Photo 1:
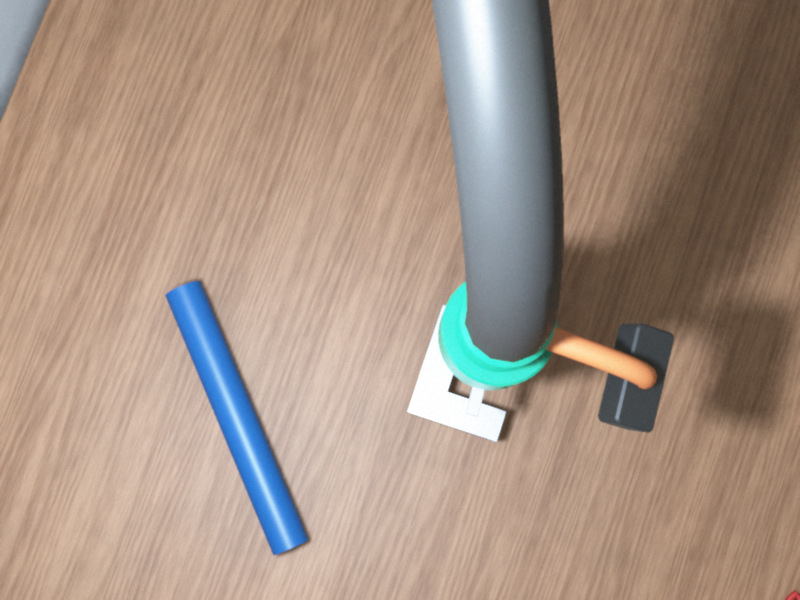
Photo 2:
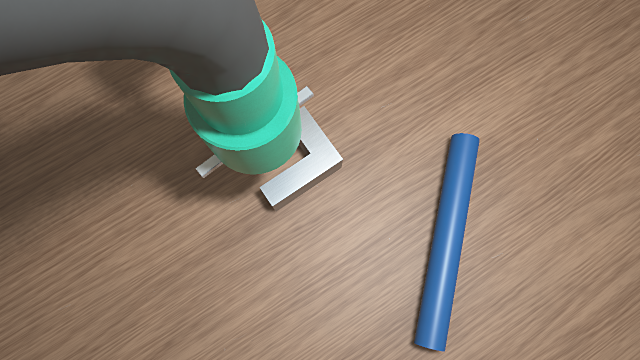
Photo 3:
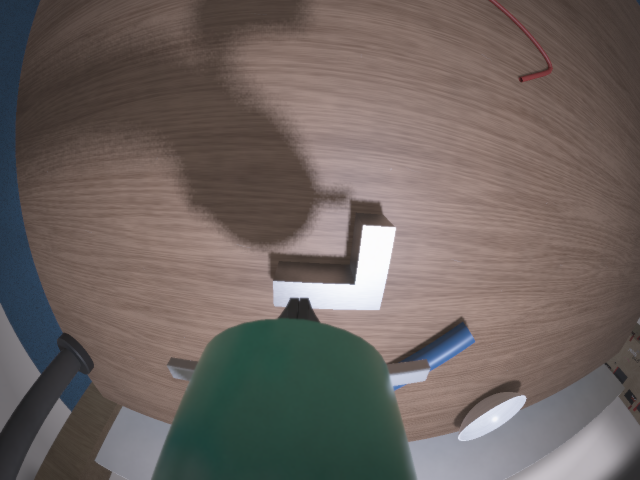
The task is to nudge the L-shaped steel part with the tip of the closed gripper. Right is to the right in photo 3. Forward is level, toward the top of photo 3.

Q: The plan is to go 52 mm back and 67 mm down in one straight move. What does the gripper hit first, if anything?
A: The L-shaped steel part
